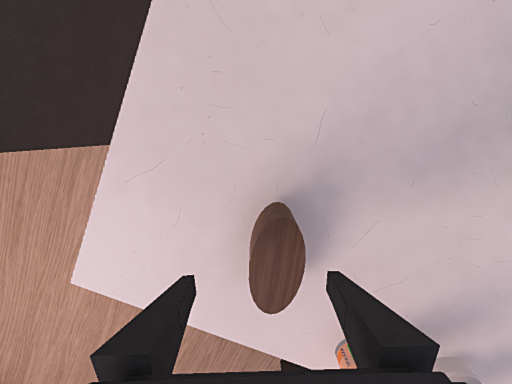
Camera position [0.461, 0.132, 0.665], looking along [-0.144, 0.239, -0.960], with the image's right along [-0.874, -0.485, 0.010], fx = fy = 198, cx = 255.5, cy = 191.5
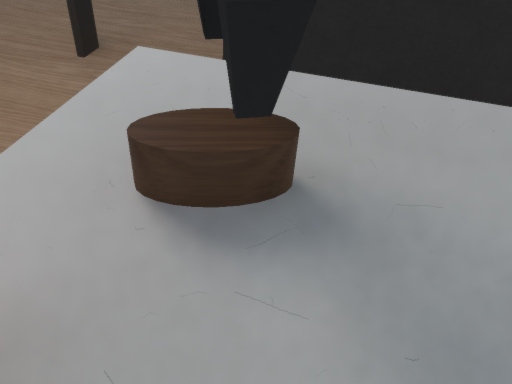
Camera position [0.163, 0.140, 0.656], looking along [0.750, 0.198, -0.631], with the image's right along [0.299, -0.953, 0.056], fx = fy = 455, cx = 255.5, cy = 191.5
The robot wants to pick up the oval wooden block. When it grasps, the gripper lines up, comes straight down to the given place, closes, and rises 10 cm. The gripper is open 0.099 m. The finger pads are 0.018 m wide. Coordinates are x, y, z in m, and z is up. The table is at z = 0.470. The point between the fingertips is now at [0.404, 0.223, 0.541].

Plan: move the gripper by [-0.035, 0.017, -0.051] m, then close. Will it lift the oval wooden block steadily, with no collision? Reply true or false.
true

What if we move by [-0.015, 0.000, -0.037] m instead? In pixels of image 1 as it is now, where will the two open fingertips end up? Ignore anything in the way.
[220, 262] and [325, 258]

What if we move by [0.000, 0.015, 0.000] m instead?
[187, 298] and [315, 294]

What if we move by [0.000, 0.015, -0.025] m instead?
[196, 276] and [307, 273]

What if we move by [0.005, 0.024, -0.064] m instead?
[198, 255] and [289, 253]
